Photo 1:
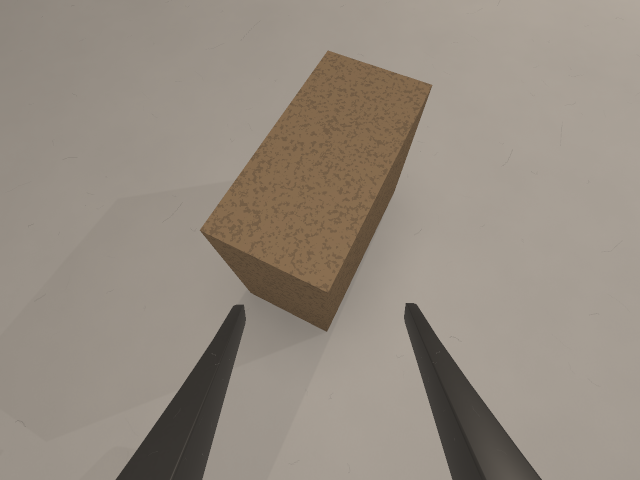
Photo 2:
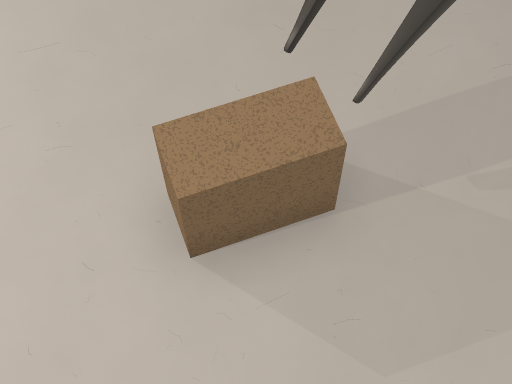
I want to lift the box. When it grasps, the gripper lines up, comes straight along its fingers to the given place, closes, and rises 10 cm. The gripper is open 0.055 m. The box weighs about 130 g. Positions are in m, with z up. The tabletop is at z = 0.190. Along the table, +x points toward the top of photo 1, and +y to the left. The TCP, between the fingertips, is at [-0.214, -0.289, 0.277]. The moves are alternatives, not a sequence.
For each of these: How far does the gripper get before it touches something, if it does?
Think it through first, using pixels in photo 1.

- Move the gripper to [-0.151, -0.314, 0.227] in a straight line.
Path of the gripper's tip: [324, 311] to [370, 214]
Height above the table: 0.087 m to 0.037 m
After 0.021 m, a finger hits the box at [269, 272].
Answer: About 0.021 m

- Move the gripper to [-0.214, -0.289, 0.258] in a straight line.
Path of the gripper's tip: [324, 311] to [324, 320]
Height above the table: 0.087 m to 0.068 m
Nothing is in the way.
Answer: All the way

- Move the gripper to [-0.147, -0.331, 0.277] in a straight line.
Path of the gripper's tip: [324, 311] to [423, 152]
Height above the table: 0.087 m to 0.087 m
After 0.016 m, a finger hits the box at [271, 266].
Answer: About 0.016 m

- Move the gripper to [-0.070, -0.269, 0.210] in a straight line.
Path of the gripper's tip: [324, 311] to [295, 125]
Height above the table: 0.087 m to 0.020 m
After 0.022 m, a finger hits the box at [246, 259].
Answer: About 0.022 m
